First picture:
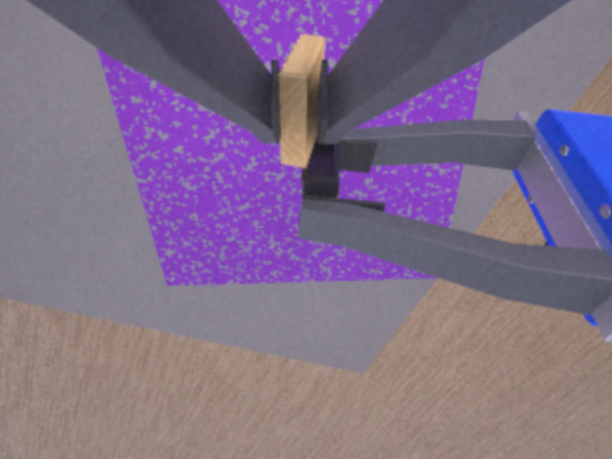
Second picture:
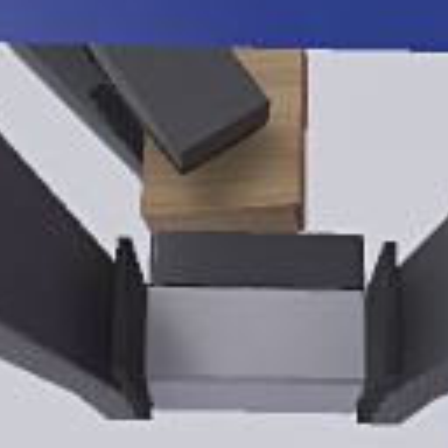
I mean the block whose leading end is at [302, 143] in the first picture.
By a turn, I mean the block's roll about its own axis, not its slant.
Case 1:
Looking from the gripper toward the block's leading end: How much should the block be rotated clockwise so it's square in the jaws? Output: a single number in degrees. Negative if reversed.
-14
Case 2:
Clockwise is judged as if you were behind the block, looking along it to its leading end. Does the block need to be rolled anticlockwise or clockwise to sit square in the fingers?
Anticlockwise
